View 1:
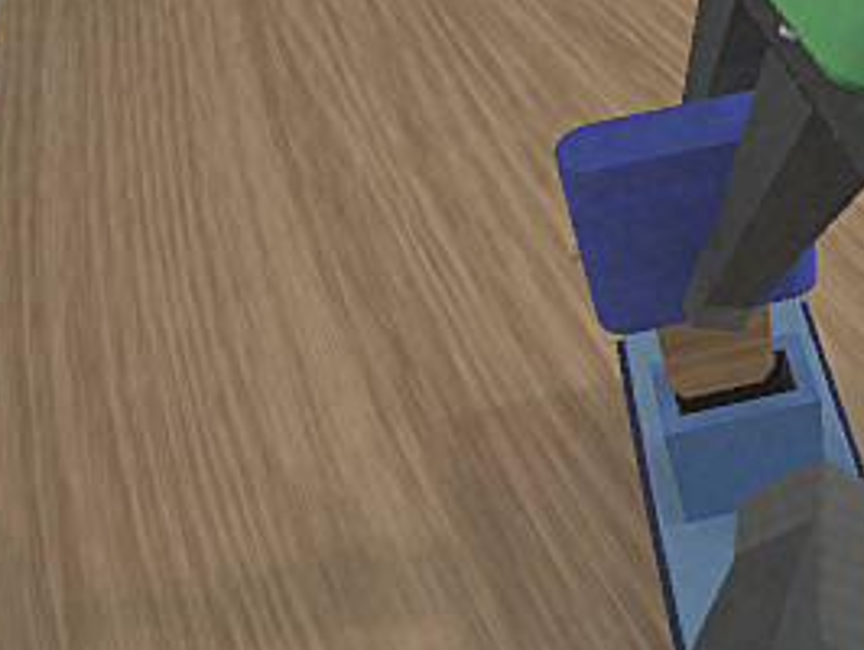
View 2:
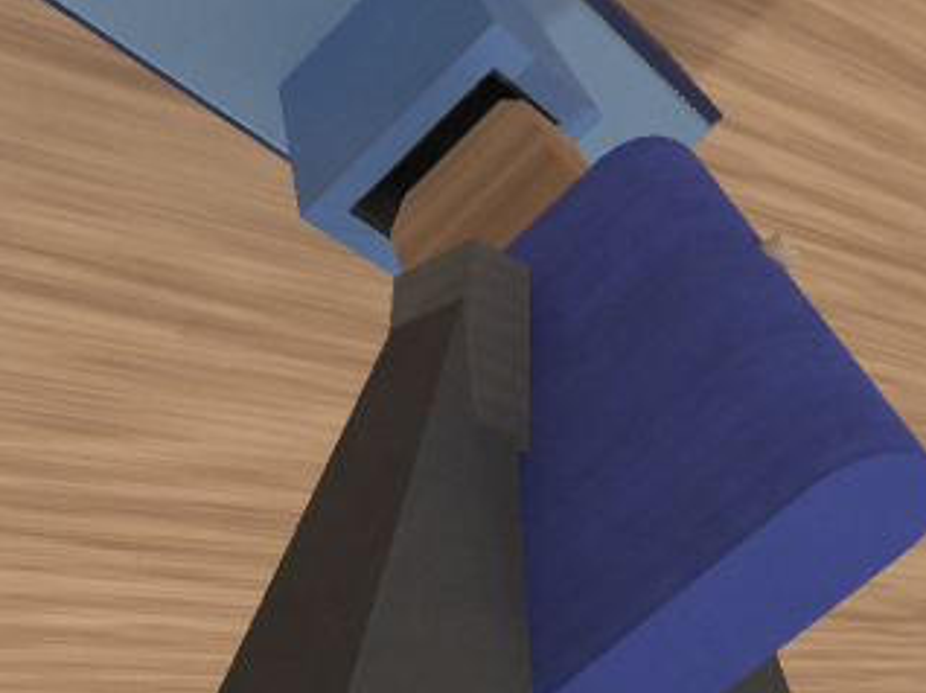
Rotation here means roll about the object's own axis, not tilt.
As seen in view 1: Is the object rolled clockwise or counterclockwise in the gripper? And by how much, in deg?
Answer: 5° clockwise
